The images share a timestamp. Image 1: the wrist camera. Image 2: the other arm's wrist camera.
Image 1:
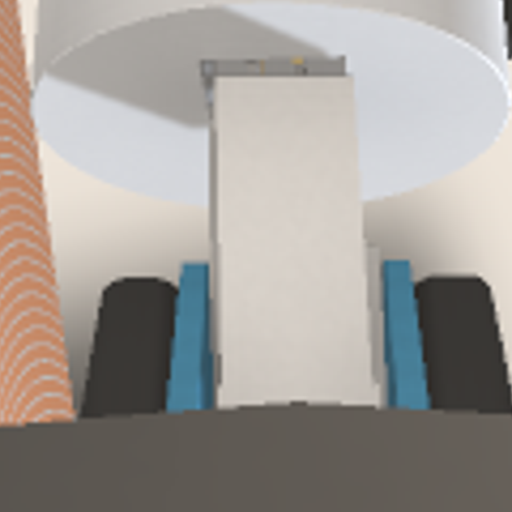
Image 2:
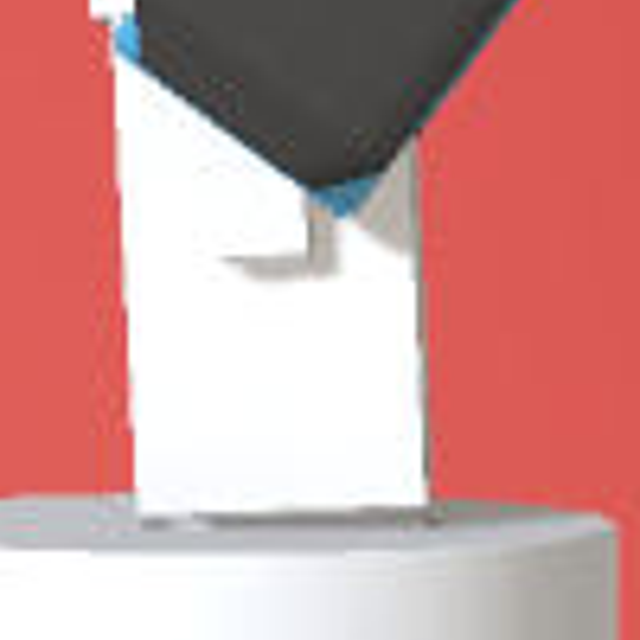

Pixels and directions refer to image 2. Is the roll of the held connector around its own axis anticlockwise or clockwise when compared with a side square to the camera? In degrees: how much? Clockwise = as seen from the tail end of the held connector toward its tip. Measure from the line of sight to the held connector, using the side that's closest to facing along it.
Clockwise, 5.8 degrees
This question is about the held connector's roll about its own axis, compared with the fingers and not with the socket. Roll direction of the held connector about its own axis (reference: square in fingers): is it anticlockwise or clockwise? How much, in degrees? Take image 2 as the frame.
Clockwise, 5.2 degrees
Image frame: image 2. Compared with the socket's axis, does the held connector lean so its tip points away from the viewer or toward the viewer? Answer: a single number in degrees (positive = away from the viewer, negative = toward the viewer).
1.5
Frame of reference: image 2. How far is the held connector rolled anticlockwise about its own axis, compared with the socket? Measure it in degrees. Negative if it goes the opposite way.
-7.3
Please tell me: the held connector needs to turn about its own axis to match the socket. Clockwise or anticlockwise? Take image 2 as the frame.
Anticlockwise
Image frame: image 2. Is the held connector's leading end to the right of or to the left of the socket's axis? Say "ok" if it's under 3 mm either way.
ok
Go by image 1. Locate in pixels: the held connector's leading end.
[277, 107]
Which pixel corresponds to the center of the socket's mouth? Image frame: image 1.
[276, 100]
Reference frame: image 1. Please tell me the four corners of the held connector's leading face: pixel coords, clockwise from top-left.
[215, 71], [353, 71], [334, 139], [208, 139]
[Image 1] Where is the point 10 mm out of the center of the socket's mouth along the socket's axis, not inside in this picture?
[277, 246]
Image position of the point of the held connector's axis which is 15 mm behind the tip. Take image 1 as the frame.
[286, 336]
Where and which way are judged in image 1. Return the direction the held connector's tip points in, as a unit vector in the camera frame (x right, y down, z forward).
[-0.03, -0.89, 0.45]
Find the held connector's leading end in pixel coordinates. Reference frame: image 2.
[291, 506]
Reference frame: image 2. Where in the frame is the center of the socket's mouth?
[290, 519]
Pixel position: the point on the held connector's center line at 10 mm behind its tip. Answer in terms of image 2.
[278, 256]
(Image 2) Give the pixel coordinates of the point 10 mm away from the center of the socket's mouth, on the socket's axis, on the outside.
[290, 269]
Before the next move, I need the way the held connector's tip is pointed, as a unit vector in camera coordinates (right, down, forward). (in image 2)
[0.05, 1.00, 0.04]
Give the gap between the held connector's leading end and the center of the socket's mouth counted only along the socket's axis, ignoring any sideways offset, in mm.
0.5 mm
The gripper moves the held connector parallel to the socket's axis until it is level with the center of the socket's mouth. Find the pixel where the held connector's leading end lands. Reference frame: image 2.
[291, 519]
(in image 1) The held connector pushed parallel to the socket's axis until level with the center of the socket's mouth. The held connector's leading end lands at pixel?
[277, 100]
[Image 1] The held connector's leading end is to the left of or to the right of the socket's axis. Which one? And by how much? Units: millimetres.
Right, 0.1 mm
